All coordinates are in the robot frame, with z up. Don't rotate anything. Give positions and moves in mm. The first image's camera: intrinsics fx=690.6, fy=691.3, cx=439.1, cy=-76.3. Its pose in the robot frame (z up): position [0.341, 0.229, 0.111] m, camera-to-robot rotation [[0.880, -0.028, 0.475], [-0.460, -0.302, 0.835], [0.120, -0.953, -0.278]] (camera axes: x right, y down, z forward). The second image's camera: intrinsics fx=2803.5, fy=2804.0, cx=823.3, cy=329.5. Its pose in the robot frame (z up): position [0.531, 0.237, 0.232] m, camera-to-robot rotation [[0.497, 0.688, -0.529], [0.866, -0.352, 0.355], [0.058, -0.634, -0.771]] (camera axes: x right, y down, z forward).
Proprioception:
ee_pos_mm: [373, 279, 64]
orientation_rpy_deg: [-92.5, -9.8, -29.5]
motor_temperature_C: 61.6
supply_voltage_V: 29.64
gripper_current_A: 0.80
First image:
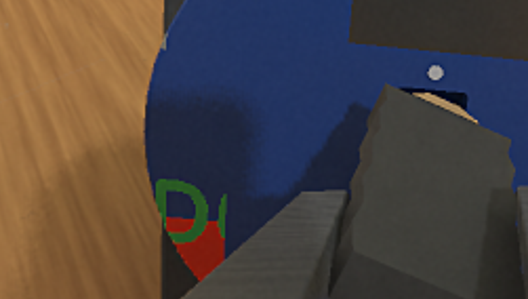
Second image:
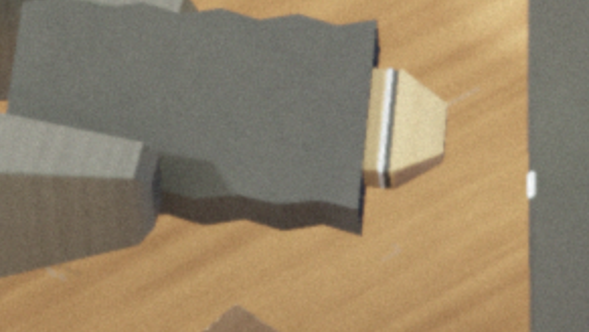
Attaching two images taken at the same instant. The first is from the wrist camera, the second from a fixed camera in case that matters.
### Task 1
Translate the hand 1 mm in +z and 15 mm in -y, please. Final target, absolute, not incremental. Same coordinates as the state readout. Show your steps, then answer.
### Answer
Now at [373, 279, 64]
Move by [0, -15, 1]
x: 373 + 0 = 373
y: 279 - 15 = 264
z: 64 + 1 = 65
Answer: [373, 264, 65]
